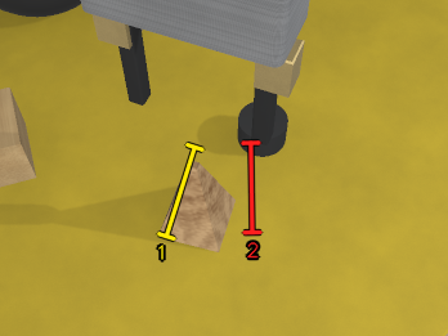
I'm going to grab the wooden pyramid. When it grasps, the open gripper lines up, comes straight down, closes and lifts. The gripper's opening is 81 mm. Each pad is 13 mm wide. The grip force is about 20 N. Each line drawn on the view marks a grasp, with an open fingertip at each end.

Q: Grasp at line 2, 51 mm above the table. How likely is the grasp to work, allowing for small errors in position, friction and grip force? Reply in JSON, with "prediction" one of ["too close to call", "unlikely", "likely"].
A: {"prediction": "unlikely"}
